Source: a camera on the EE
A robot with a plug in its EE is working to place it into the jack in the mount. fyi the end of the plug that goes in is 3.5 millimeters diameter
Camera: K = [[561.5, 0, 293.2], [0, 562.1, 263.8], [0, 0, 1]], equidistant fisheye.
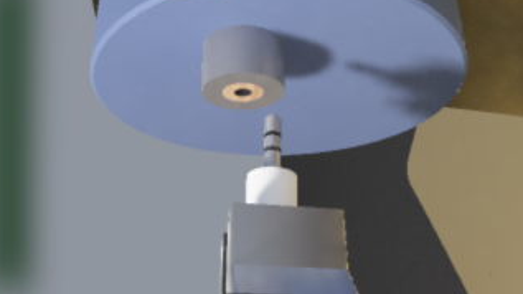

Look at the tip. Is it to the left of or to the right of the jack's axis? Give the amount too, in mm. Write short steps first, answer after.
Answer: Tip at (272, 117), jack at (243, 92)
Gap along the axis ≈ 6.8 mm
Pushed straight in, it lands at (272, 89)
Its miss has a component of 29.3 px to the right
Scale that way ≈ 4.62 px/mm
Offset = 29.3 / 4.62 = 6.3 mm
=> right, 6.3 mm

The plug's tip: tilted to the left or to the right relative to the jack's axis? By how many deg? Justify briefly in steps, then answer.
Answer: Tip at (272, 117)
10 mm back along its center line: (272, 159)
If it were straight, that would be at (274, 161)
The difference has a component of 1.8 px to the left
At about 4.88 px/mm, that's 1.8 / 4.88 = 0.4 mm
Its tail end leans asin(0.4 / 10) = 2° that way, so its tip points to the right
=> right, 2 degrees

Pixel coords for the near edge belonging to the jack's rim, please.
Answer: (242, 88)

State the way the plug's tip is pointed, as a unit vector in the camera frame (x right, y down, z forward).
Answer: [0.00, -0.97, 0.26]

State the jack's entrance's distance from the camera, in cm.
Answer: 12.4 cm

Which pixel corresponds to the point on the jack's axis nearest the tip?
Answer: (243, 120)
